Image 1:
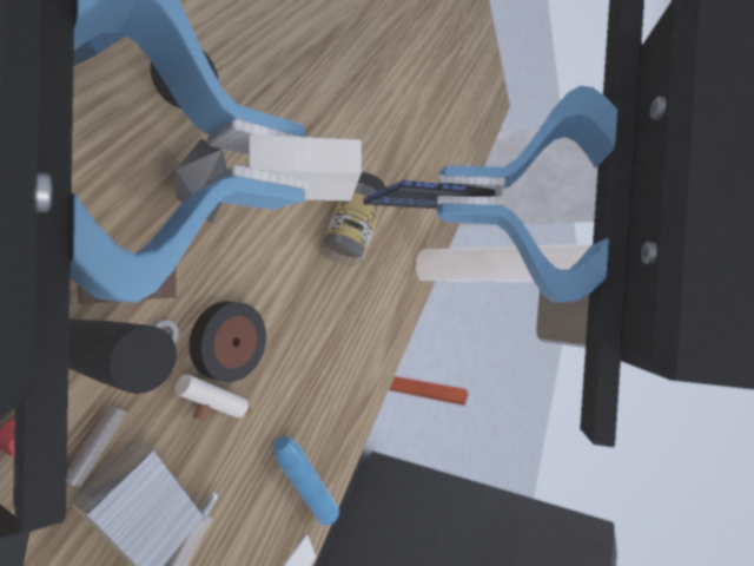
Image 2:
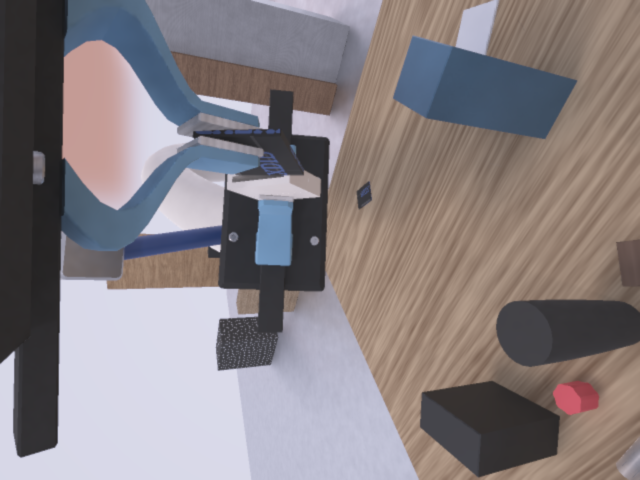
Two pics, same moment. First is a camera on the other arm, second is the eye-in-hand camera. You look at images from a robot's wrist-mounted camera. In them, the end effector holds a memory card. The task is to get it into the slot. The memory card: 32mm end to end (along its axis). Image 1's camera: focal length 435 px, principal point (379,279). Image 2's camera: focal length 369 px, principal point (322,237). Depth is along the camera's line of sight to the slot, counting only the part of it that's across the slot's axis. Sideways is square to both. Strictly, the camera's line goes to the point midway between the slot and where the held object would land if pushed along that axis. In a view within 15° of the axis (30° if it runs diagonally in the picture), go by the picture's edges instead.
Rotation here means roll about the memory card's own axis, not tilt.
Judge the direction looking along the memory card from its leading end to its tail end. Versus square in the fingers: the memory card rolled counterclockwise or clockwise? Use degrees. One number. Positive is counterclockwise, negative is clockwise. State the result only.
+2

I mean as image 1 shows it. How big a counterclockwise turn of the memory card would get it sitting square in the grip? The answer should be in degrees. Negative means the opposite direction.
-2
